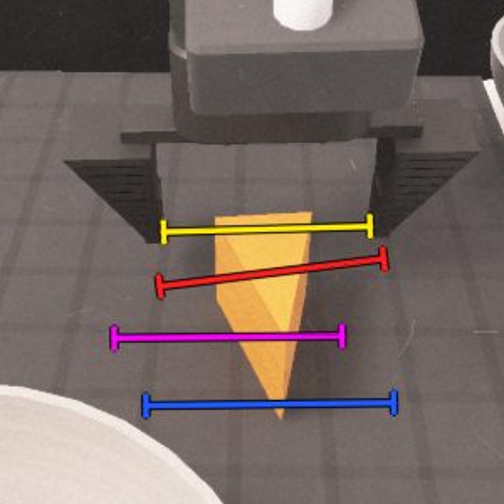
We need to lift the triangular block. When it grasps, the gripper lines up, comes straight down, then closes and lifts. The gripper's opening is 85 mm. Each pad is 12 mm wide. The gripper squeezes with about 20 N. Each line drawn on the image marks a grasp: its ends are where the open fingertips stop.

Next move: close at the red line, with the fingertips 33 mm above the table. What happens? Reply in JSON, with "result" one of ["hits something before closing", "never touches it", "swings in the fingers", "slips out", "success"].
{"result": "success"}
